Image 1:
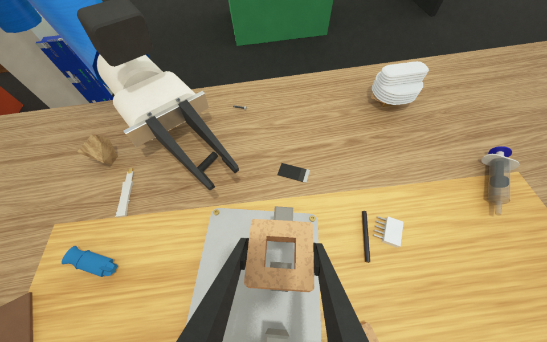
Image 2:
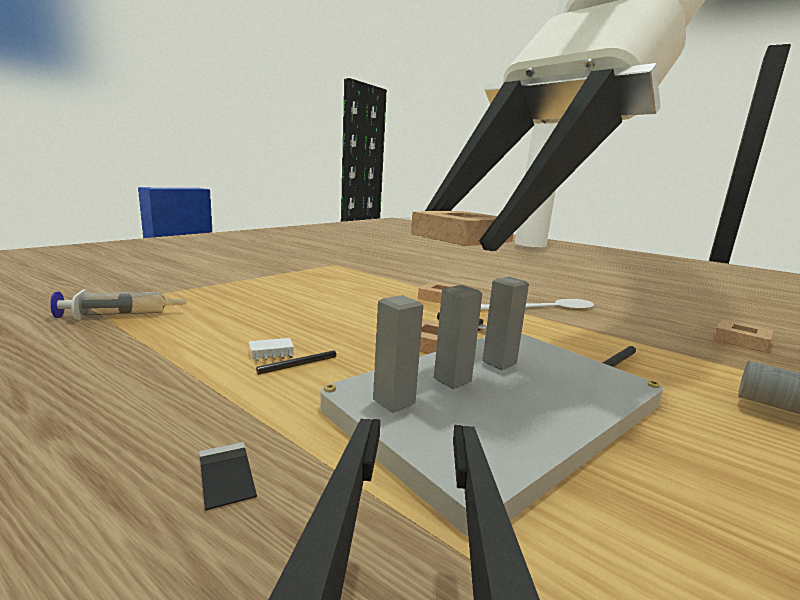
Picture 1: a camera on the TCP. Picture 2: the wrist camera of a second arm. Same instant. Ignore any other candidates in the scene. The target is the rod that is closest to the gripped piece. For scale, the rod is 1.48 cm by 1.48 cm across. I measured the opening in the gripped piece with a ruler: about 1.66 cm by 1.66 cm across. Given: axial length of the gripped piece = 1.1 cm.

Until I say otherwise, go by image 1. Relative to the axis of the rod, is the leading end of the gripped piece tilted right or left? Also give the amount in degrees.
0°
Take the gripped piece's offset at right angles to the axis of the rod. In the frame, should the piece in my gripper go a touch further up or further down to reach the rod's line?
down
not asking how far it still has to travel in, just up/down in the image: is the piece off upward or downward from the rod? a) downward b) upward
b
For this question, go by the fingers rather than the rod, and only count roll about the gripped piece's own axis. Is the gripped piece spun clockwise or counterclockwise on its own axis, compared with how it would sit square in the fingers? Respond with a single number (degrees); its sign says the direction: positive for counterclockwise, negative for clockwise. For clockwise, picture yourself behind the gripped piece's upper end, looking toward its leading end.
0
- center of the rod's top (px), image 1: (280, 273)
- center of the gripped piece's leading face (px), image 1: (280, 256)
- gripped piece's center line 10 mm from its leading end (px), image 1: (280, 252)
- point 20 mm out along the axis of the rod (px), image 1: (280, 268)
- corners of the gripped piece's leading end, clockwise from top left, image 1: (253, 224), (310, 228), (311, 292), (246, 287)
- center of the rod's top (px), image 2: (462, 288)
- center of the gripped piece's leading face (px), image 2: (461, 238)
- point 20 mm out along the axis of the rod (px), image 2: (466, 250)
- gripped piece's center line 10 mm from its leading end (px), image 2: (463, 217)
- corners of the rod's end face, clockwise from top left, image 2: (446, 287), (461, 284), (478, 290), (463, 293)
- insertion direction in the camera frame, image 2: [-0.06, 0.96, 0.28]
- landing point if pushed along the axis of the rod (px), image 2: (455, 290)
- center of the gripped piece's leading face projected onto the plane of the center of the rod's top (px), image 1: (279, 264)
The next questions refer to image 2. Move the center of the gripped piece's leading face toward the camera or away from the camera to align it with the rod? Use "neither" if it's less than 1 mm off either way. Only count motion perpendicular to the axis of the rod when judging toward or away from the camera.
away
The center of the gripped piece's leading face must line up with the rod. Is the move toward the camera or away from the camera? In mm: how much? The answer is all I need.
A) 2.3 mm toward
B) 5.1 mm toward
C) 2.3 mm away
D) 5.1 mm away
D
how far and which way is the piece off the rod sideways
3.3 mm left
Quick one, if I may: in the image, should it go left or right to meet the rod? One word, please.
right
